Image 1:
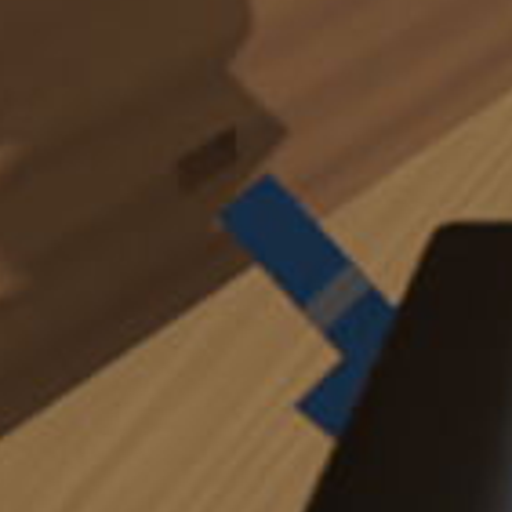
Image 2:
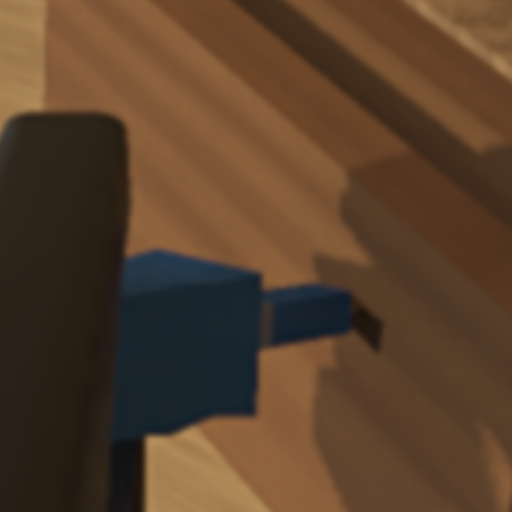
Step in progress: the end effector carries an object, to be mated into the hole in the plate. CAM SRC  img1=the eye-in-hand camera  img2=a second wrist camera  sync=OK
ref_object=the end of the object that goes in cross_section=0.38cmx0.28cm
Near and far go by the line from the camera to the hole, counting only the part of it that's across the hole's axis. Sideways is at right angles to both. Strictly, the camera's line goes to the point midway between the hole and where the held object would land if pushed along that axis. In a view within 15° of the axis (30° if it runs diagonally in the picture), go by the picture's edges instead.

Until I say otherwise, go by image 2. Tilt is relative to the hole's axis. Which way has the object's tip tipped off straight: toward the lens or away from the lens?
Away from the lens, by 16°.
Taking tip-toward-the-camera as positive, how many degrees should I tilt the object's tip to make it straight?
16 degrees
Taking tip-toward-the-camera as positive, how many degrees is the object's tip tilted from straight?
-16 degrees
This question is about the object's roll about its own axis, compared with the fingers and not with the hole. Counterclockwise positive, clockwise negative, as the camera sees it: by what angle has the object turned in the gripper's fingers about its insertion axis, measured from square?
28°
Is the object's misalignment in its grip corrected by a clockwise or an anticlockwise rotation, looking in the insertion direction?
Clockwise
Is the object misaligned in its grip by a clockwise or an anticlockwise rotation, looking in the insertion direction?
Anticlockwise
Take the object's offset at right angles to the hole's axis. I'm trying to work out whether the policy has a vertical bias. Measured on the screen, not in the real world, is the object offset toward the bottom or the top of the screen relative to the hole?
Top
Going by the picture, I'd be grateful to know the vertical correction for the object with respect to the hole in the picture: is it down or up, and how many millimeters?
Down, 1.7 mm
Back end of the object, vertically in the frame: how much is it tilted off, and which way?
14°, up
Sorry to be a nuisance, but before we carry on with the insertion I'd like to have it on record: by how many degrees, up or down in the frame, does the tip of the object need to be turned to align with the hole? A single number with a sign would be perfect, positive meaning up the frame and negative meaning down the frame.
+14°
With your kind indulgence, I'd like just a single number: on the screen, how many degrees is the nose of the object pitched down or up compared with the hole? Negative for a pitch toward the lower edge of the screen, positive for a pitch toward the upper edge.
-14°
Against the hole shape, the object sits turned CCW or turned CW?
CCW
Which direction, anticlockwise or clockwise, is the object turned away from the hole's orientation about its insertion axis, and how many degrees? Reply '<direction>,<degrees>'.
anticlockwise,27
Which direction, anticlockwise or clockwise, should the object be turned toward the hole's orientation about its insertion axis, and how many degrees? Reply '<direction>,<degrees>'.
clockwise,27
